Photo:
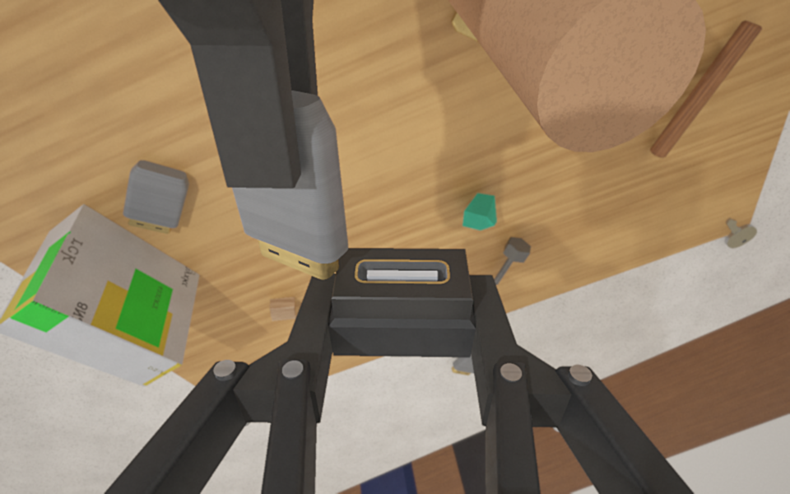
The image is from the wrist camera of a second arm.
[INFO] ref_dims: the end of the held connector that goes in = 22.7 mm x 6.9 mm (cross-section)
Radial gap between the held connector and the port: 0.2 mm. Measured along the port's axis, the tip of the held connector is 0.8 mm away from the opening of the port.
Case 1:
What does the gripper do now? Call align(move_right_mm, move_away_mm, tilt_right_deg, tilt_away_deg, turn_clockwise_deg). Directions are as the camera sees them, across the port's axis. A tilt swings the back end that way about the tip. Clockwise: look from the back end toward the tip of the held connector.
align(26.3, -7.2, 0, -5, -29)
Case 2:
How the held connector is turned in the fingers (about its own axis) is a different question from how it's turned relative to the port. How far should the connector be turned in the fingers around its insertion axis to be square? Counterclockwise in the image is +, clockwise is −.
29°
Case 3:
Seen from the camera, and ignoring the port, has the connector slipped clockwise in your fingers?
Yes
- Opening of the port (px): (402, 271)
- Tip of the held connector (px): (299, 260)
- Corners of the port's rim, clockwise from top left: (358, 261), (446, 262), (447, 281), (356, 280)
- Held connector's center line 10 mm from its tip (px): (293, 229)
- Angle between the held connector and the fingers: 4°
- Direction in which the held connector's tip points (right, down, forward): [0.02, 0.79, 0.61]
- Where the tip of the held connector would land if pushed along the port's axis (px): (299, 262)
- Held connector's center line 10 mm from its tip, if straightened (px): (293, 231)
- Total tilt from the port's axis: 5°
